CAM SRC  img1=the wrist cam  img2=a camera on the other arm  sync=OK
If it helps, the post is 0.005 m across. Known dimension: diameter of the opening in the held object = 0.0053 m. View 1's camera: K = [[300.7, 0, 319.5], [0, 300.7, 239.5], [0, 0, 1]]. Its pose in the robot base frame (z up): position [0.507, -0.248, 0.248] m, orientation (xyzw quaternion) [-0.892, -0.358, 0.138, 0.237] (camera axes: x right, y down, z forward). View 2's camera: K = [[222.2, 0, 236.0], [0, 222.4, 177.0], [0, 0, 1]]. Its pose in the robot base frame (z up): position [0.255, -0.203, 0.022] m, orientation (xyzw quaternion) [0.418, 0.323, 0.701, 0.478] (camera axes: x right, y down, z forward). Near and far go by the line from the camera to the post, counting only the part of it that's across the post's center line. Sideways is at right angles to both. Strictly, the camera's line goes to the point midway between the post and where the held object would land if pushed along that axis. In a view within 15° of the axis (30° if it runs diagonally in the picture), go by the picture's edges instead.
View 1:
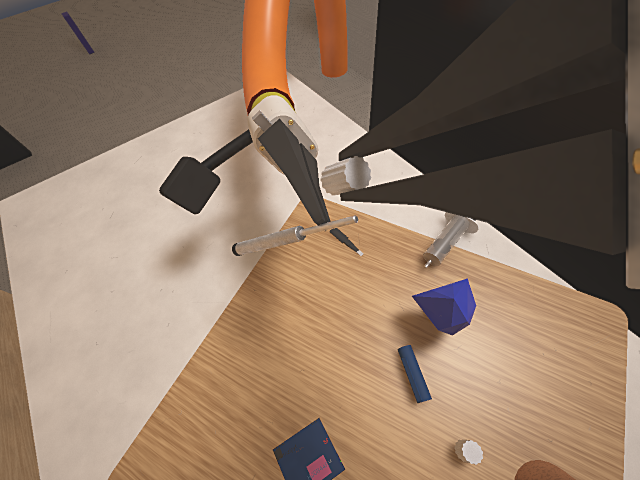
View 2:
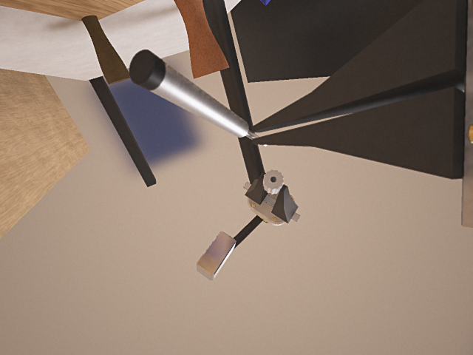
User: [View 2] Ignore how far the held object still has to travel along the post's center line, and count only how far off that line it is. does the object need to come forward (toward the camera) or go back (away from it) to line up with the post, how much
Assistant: back, 19 mm
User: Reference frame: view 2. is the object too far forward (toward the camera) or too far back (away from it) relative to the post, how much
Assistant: too far forward, 19 mm
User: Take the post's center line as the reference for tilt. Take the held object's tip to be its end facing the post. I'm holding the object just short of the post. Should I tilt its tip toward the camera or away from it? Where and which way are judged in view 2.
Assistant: Away from the camera.
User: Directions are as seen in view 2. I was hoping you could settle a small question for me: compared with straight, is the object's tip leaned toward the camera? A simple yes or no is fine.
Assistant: Yes
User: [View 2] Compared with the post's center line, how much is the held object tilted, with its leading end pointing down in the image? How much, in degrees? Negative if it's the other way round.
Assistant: -17
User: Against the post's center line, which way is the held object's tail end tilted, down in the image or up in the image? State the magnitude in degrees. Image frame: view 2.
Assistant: down, 17°
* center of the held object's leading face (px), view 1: (333, 180)
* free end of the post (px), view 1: (356, 218)
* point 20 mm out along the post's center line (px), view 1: (384, 211)
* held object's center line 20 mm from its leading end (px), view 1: (355, 174)
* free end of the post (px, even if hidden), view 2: (264, 143)
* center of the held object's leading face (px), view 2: (273, 179)
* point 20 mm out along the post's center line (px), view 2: (271, 147)
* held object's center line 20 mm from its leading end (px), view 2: (272, 184)
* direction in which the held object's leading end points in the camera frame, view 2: [-0.13, -0.25, -0.96]
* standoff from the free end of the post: 3 mm
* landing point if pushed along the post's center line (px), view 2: (272, 179)
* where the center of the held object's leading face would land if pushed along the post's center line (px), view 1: (329, 181)
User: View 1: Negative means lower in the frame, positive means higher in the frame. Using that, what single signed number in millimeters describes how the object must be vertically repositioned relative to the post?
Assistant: -27 mm
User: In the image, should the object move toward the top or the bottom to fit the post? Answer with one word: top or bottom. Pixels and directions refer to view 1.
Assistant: bottom
